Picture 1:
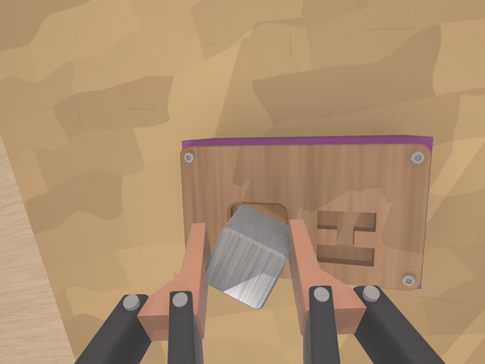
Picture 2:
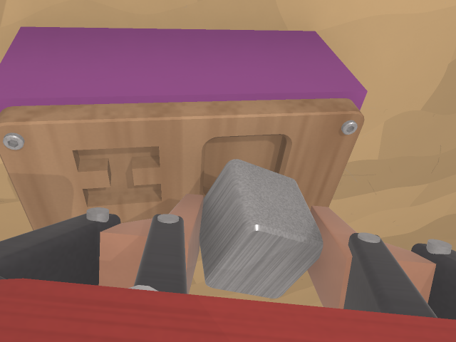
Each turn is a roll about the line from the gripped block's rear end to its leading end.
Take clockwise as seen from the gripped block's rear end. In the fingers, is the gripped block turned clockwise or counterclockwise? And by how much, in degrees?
Clockwise, 25°
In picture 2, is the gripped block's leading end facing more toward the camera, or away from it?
Away
